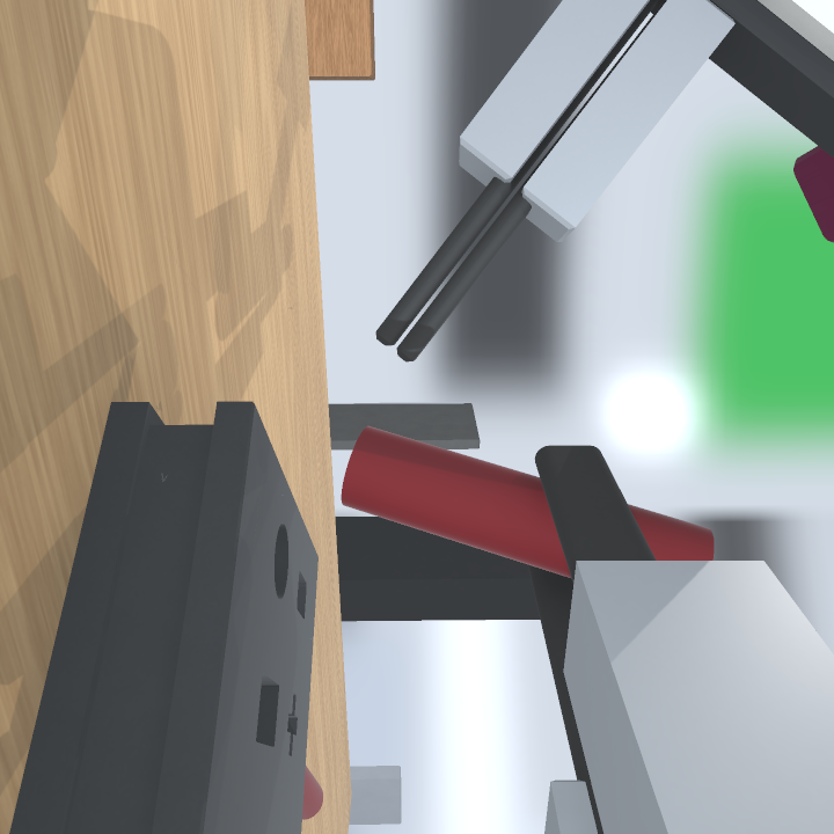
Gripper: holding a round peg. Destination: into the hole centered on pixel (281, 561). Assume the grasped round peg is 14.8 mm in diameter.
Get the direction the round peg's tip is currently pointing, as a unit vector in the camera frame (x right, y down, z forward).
[-0.95, -0.28, 0.14]

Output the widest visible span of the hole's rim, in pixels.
76 px

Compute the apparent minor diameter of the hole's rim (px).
14 px

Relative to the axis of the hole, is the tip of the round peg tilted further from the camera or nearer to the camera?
Further

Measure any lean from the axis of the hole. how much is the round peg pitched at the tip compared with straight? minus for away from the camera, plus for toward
-7°

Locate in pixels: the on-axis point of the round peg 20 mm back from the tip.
(464,498)

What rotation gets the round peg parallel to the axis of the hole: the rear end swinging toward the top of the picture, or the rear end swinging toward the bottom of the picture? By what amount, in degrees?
Up, 18 deg

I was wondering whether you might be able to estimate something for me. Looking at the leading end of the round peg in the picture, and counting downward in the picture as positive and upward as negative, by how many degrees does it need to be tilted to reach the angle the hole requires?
+18°

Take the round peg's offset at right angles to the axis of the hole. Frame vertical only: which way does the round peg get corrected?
Toward the bottom

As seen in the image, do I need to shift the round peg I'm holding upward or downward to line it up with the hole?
downward

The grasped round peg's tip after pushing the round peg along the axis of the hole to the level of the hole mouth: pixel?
(259,466)

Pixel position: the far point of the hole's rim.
(288,558)

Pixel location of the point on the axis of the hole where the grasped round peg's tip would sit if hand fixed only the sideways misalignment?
(365,560)

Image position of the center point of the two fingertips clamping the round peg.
(561,506)

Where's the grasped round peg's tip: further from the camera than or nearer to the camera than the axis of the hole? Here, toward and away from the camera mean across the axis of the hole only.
Nearer

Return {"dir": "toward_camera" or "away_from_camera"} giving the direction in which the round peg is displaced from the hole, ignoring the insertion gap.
{"dir": "toward_camera"}
